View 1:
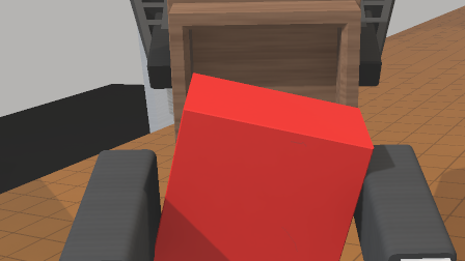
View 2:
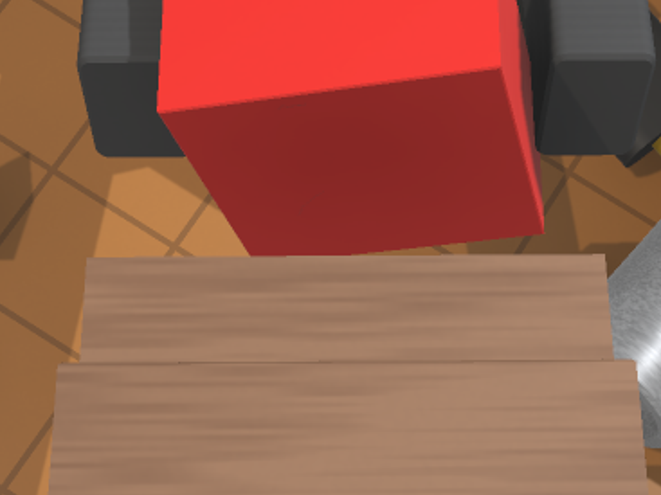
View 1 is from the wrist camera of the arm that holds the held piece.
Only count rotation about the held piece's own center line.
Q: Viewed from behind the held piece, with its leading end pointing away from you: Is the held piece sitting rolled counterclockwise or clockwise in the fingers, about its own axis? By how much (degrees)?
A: Clockwise, 14 degrees
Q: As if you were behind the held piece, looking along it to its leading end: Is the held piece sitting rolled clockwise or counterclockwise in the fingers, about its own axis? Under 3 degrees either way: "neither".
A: Clockwise
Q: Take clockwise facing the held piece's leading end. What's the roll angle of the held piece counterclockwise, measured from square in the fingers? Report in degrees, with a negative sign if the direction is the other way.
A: +14
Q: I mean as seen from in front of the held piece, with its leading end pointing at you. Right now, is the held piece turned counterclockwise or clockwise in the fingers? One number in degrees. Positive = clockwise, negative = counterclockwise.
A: -14
